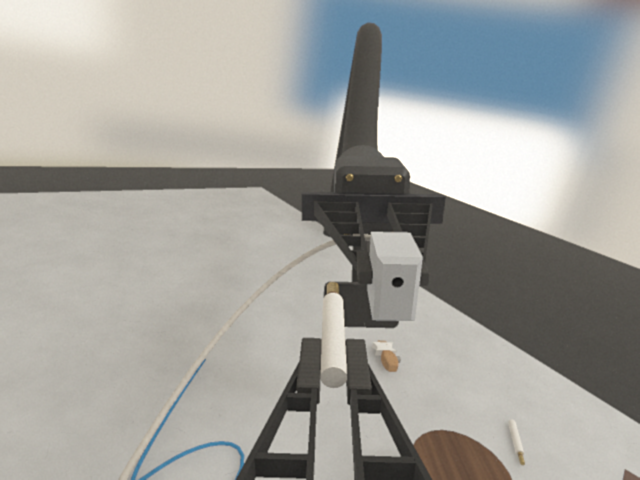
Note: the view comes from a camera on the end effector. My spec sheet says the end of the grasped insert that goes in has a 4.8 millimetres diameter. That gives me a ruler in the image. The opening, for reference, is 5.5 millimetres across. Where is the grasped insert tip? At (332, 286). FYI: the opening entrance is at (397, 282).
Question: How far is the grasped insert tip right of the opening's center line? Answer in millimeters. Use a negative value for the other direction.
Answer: -28
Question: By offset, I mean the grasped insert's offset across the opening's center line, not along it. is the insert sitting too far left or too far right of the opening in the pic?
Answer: too far left
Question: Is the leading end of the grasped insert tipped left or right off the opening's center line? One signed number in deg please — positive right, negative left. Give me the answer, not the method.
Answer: 0.0
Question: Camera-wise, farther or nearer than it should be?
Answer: Nearer
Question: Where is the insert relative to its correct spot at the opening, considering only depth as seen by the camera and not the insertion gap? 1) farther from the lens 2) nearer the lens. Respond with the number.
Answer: 2
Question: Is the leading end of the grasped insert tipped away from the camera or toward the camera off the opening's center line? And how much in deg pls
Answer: 0.0°
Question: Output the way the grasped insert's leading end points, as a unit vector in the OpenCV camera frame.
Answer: [0.02, -0.38, 0.92]
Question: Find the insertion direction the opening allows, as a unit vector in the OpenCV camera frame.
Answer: [0.02, -0.38, 0.92]
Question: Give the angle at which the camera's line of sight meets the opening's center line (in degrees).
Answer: 29.8°
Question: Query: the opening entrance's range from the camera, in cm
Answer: 18.0 cm
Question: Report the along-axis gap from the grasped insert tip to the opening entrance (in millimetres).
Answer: 6 mm
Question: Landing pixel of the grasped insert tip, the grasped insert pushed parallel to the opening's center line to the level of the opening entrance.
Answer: (332, 279)
